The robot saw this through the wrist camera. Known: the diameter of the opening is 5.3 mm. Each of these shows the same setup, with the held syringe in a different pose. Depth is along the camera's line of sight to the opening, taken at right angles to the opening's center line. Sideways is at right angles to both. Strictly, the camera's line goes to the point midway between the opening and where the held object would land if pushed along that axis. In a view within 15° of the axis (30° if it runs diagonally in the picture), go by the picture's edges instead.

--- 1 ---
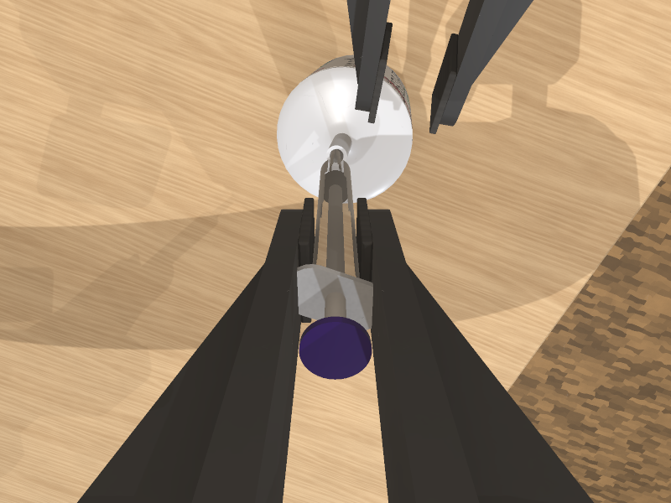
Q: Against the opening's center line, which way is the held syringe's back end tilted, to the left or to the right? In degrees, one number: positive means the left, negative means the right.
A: -7
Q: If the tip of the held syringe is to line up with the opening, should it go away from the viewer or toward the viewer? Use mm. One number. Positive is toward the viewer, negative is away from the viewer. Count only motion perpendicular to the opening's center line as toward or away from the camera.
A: -1.5
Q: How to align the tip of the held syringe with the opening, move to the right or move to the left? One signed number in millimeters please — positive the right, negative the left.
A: 0.7
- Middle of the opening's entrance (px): (336, 155)

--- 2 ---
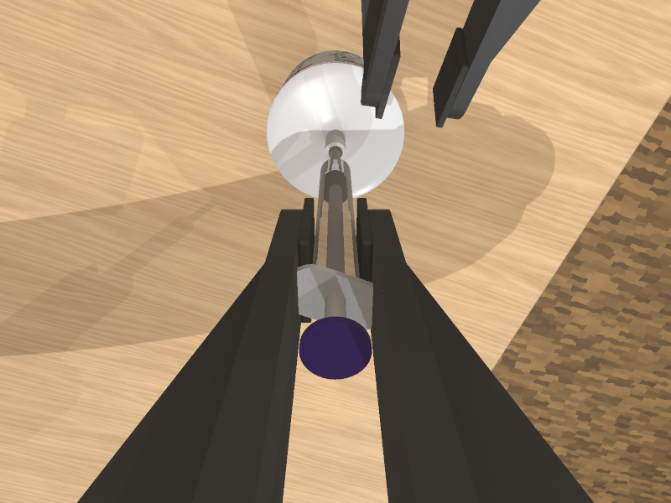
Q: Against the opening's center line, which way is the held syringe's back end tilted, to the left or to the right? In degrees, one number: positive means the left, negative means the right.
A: 0
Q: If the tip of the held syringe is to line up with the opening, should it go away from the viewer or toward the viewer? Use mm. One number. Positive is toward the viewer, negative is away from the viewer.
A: 0.0
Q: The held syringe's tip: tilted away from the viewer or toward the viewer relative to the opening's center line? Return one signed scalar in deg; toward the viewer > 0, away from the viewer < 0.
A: 0
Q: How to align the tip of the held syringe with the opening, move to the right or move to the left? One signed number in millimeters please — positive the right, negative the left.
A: 0.0
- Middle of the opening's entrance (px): (335, 152)

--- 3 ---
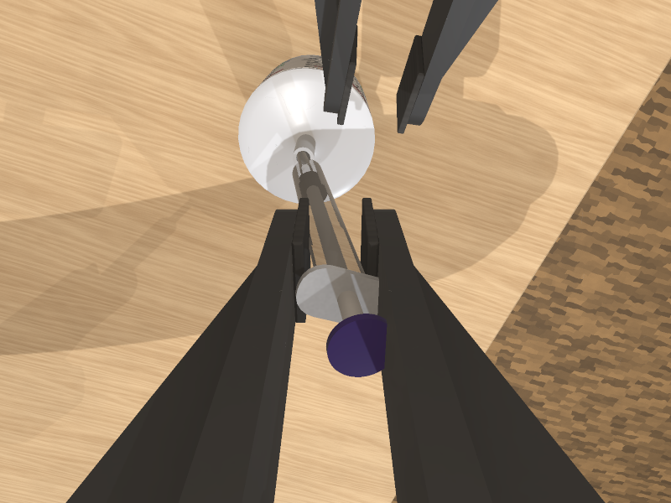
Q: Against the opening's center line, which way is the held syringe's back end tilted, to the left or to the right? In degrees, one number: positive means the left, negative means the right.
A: -8
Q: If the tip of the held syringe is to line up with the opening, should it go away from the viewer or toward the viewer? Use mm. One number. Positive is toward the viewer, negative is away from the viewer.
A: -1.7
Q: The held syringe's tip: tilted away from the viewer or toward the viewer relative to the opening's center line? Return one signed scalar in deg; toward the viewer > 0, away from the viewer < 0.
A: -2
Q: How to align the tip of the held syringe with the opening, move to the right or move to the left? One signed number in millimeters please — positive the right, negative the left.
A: 0.8
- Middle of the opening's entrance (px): (303, 157)

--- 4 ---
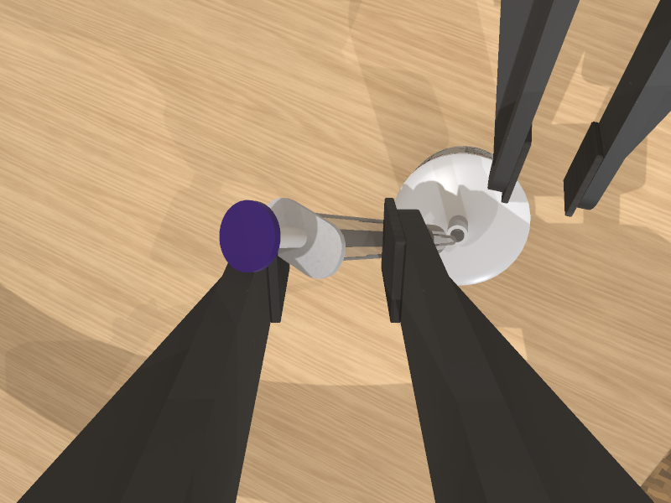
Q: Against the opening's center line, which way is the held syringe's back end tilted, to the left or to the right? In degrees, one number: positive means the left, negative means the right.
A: 16
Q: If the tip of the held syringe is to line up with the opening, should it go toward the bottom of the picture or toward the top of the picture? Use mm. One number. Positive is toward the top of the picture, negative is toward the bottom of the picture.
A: -0.1
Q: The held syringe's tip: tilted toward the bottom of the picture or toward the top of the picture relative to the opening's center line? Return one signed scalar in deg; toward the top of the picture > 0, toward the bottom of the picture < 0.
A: -13
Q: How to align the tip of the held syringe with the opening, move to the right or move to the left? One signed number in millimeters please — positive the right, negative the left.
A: 1.7
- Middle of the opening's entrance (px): (457, 235)

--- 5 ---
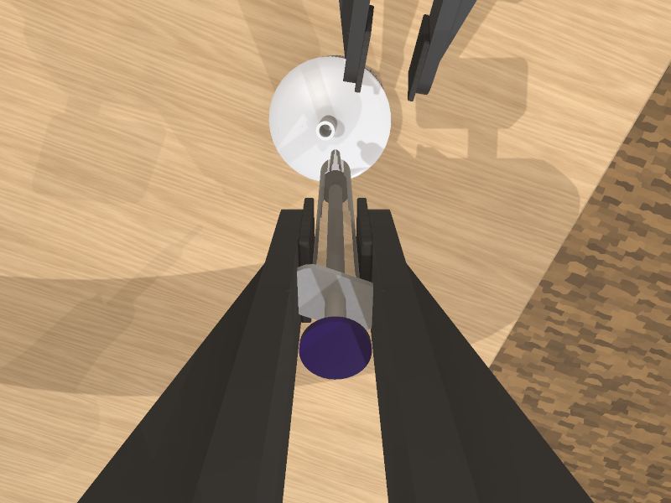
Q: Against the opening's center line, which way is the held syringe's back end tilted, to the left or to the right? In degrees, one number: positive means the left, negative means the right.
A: -4
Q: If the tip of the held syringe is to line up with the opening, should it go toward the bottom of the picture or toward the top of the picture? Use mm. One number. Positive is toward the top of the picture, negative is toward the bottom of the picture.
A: 3.9
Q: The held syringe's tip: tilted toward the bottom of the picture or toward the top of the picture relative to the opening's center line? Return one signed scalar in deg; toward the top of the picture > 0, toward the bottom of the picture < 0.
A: 5
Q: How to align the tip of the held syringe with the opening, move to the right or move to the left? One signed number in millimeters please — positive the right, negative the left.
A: -6.2
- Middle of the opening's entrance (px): (325, 130)

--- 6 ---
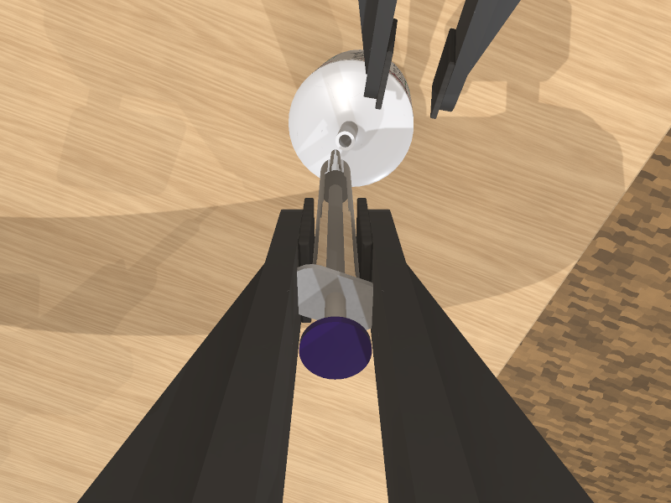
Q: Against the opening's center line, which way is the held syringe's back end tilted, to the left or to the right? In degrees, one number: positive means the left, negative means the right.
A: -6
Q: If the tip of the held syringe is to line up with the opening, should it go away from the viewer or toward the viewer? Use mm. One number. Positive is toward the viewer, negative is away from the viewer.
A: -0.5
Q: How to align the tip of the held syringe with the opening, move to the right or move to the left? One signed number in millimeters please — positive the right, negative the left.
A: 1.6
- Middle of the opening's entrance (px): (345, 141)

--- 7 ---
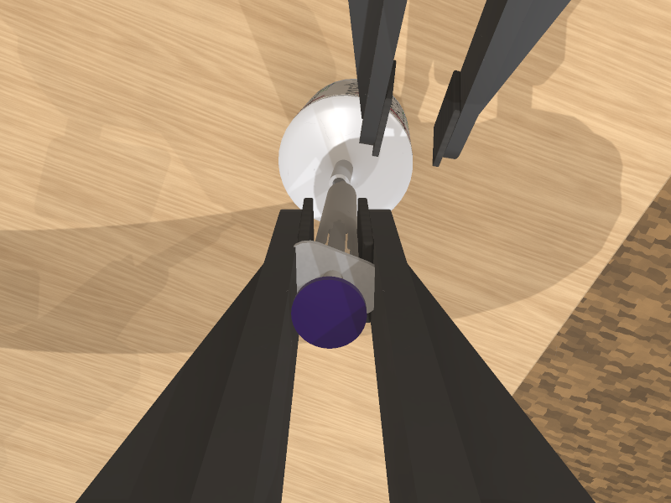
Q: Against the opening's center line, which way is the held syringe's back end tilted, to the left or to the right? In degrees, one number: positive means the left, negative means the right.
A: -2
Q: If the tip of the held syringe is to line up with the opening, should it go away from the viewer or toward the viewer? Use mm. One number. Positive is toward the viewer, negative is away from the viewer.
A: -0.5
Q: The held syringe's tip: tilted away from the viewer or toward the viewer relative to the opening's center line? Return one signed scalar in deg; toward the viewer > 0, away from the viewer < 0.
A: -9
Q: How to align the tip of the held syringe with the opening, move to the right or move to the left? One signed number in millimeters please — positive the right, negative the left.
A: -1.4
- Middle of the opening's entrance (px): (339, 184)

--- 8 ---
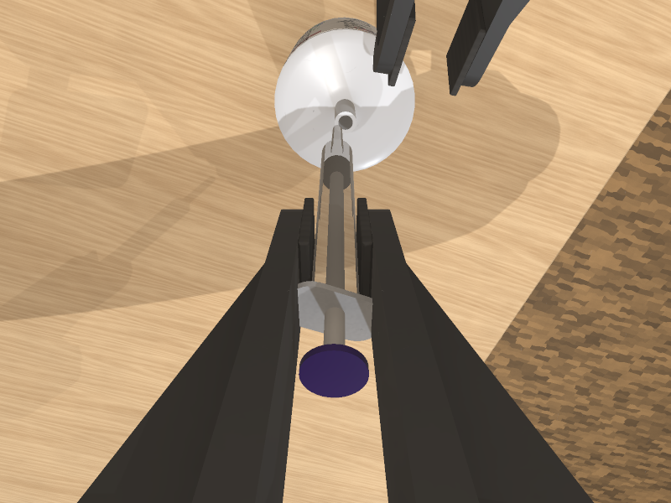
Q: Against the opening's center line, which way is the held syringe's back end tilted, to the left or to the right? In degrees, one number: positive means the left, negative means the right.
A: 0
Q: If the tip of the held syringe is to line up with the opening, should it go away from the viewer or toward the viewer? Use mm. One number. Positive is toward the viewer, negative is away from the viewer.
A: 1.2
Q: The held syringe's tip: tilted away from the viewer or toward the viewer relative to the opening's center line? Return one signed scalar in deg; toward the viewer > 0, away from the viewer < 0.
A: 5
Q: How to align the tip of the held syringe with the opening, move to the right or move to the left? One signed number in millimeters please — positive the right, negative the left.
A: 3.0
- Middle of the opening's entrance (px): (345, 122)
